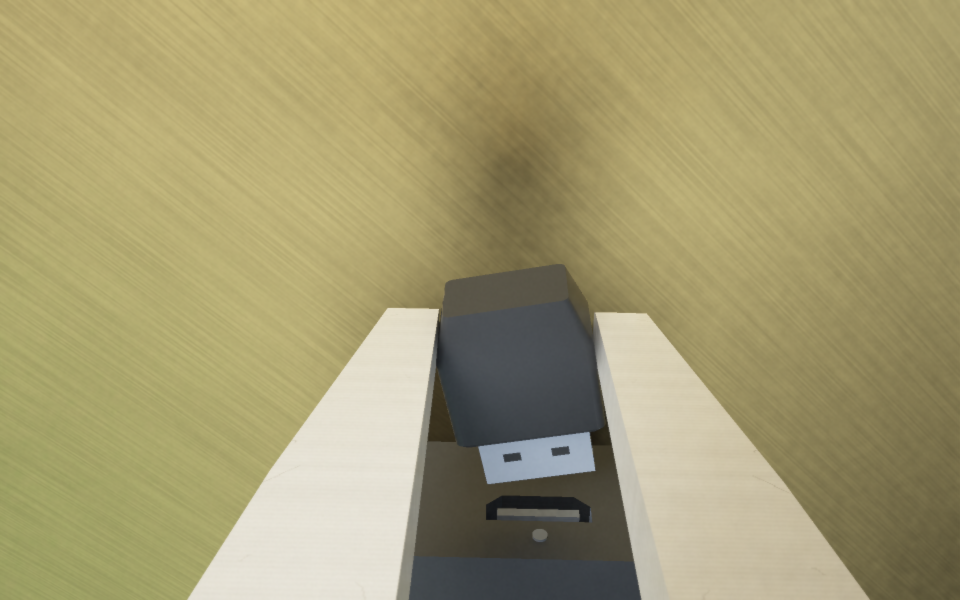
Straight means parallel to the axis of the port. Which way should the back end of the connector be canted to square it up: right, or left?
It should be canted right.

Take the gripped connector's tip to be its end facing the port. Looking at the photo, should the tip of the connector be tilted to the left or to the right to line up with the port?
To the left.

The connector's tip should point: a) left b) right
a

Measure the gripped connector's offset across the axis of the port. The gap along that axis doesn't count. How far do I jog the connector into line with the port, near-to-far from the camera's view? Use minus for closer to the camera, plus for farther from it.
+1.0 mm

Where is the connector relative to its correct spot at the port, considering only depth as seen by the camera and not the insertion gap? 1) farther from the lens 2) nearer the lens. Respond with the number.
2

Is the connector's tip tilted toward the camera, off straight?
No.
